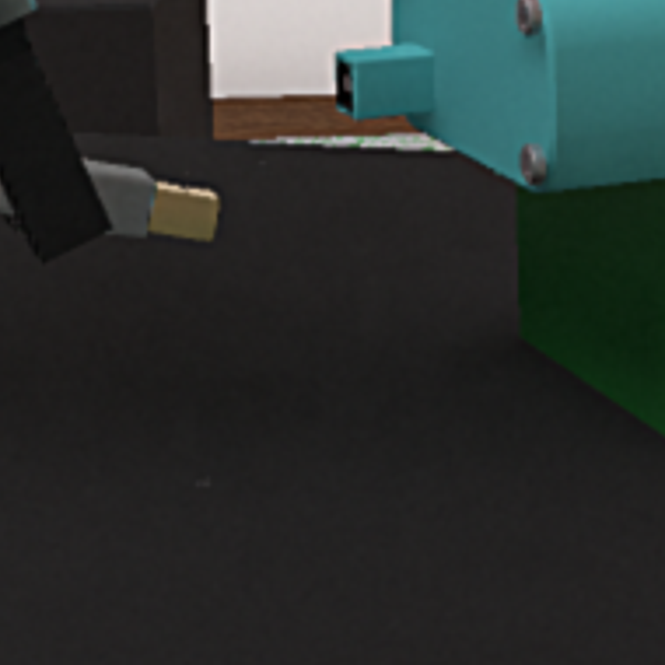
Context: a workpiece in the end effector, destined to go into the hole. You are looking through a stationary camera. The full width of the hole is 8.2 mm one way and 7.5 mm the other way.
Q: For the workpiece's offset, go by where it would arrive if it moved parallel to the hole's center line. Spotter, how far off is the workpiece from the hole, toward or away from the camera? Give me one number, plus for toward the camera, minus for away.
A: -17 mm

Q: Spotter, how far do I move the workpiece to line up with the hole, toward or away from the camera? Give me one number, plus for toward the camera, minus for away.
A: +17 mm

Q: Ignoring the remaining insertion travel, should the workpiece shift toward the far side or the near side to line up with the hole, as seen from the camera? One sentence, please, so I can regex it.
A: It should shift toward the near side.

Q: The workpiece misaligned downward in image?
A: Yes

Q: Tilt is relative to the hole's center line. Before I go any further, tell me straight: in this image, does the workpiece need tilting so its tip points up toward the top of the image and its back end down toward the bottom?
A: Yes

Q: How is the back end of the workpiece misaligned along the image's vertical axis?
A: Tilted up
